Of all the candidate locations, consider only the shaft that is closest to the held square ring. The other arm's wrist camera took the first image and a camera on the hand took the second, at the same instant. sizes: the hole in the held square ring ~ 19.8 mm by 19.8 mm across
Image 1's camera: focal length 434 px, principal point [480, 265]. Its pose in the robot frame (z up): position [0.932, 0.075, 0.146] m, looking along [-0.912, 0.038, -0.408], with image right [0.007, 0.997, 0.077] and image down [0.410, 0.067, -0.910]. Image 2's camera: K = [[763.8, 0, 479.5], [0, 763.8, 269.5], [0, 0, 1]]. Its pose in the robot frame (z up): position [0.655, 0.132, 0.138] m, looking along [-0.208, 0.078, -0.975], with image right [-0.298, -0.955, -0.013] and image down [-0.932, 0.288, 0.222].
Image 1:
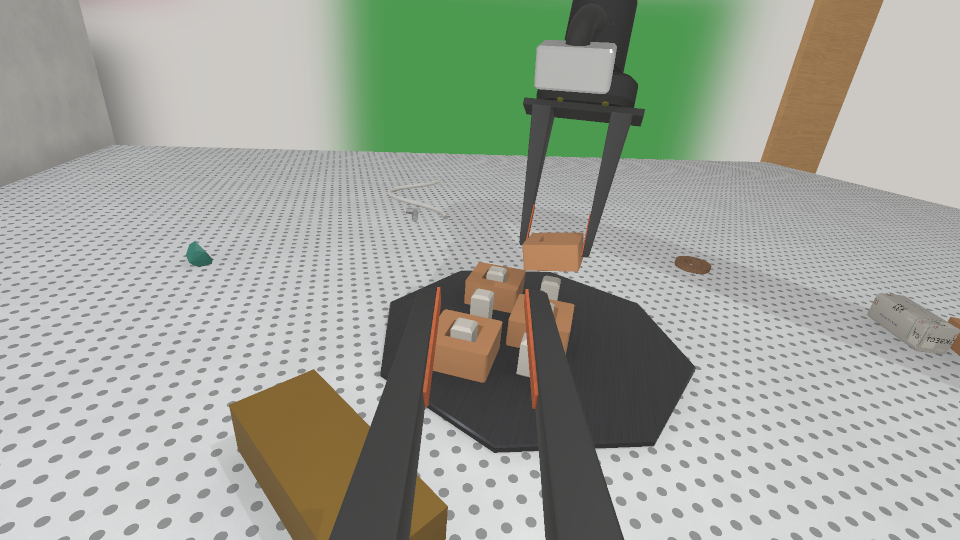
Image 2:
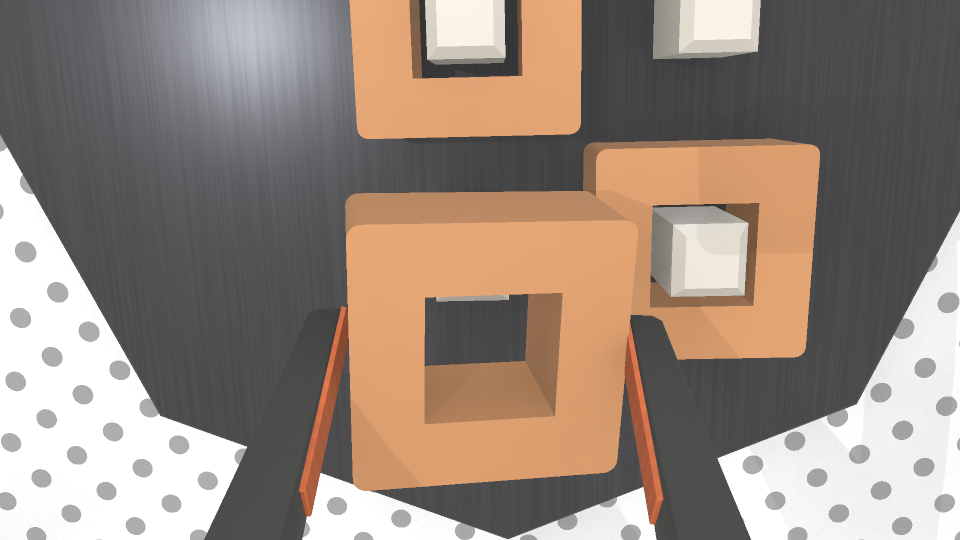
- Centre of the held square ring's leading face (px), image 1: [554, 263]
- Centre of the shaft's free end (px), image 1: [551, 279]
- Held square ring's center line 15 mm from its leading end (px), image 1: [554, 244]
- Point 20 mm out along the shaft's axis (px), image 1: [555, 255]
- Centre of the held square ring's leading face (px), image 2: [470, 310]
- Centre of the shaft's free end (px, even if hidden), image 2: [471, 267]
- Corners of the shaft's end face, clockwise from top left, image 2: [444, 242], [497, 240], [498, 292], [446, 293]
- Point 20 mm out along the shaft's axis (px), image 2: [468, 295]
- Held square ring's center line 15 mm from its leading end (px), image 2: [486, 345]
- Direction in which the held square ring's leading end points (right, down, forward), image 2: [-0.17, -0.31, 0.94]
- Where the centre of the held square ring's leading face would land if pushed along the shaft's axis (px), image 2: [472, 293]
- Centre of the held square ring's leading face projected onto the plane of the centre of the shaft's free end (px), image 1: [552, 276]
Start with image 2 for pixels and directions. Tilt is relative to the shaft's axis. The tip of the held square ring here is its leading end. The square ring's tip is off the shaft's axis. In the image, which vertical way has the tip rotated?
Up
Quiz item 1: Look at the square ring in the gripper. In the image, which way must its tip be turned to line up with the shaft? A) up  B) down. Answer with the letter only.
B
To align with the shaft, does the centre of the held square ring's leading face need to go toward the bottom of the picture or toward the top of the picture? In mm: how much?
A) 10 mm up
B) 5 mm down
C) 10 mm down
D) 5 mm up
D
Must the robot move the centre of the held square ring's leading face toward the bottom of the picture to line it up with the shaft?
No
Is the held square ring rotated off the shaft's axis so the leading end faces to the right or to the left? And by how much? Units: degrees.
10.6° left
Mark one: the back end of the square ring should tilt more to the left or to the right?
left
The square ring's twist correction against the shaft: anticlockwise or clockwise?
The twist correction is anticlockwise.
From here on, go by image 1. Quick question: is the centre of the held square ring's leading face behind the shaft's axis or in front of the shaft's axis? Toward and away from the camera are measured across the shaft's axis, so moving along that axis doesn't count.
Behind
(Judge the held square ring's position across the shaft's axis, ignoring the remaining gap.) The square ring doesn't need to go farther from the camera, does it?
No, it doesn't.
